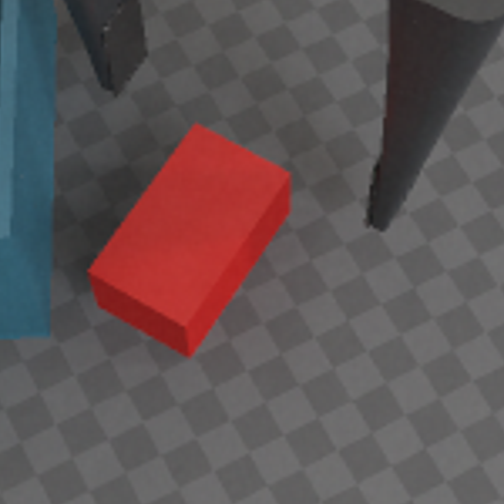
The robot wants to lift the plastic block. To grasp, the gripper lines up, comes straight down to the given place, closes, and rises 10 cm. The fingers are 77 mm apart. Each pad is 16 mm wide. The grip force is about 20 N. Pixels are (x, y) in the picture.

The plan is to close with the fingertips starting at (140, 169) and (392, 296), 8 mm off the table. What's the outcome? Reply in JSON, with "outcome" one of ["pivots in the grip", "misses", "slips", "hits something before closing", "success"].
{"outcome": "success"}
